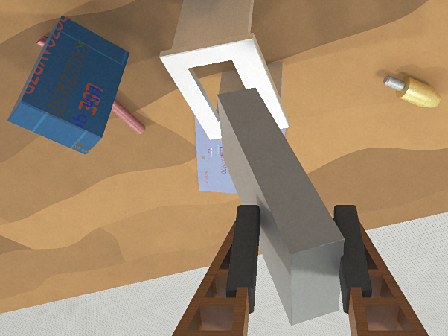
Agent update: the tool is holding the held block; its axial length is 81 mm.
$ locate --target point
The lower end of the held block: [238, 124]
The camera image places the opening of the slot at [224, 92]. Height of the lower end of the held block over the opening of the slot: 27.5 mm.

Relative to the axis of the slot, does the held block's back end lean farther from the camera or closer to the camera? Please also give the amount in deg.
18° closer

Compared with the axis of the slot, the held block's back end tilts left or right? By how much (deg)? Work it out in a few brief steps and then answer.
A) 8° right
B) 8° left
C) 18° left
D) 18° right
Tip at [238, 124]
50 mm back along its center line: [280, 209]
If it were straight, that would be at [226, 239]
The difference has a component of 48.5 px right
At about 3.08 px/mm, that's 48.5 / 3.08 = 15.7 mm
Its back end leans asin(15.7 / 50) = 18° that way, so its tip points left
Answer: D

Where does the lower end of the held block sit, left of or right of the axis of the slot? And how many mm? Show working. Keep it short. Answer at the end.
Tip at [238, 124], slot at [224, 92]
Gap along the axis ≈ 27.5 mm
Pushed straight in, it lands at [244, 74]
Its miss has a component of 17.3 px right
Scale that way ≈ 2.32 px/mm
Offset = 17.3 / 2.32 = 7.5 mm
Answer: 7.5 mm right

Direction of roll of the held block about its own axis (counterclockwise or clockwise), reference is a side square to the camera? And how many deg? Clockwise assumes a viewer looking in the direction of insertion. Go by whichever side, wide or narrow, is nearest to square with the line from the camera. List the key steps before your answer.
Across its tip, its midline runs from [220, 127] to [257, 120]
Square to the camera, that would run from [221, 132] to [256, 115]
So it's rolled about 17° clockwise
Answer: 17° clockwise

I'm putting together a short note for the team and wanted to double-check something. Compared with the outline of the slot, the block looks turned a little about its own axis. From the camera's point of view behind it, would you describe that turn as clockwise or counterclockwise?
Clockwise

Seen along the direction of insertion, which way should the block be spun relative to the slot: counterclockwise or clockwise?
It should be spun counterclockwise.

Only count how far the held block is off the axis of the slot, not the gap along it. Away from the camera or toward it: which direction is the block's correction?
Away from the camera.

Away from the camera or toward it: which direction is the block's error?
Toward the camera.
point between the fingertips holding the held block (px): [296, 216]
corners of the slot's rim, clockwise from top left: [187, 68], [232, 59], [258, 115], [218, 122]
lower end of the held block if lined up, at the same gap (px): [217, 141]
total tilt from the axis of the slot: 25°
